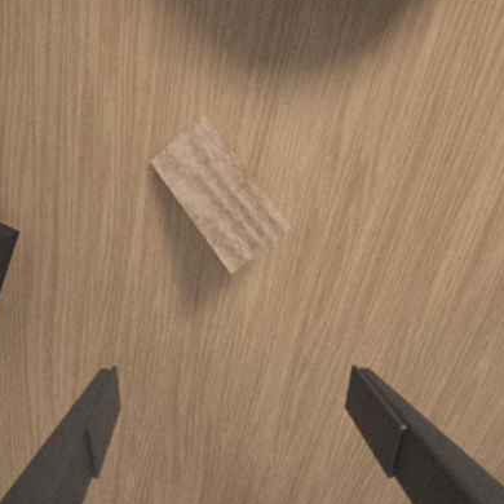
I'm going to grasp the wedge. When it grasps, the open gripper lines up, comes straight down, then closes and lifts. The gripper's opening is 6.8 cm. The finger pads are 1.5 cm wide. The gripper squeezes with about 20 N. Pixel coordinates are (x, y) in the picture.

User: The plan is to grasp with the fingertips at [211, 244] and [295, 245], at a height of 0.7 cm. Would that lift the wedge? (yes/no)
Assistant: no
